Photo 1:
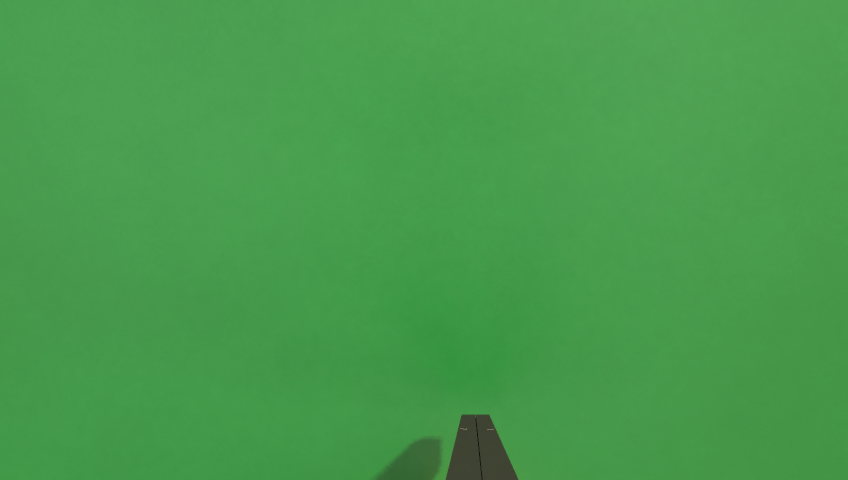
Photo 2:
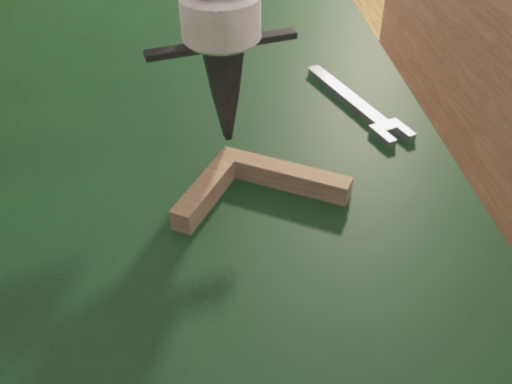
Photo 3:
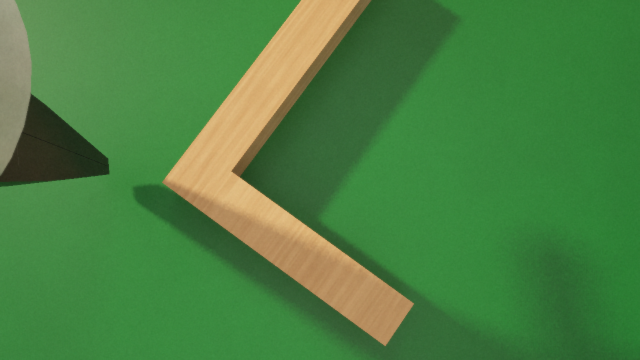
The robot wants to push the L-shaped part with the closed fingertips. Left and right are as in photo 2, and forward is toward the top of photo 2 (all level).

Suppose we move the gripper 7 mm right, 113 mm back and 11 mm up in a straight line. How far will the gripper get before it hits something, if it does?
About 24 mm
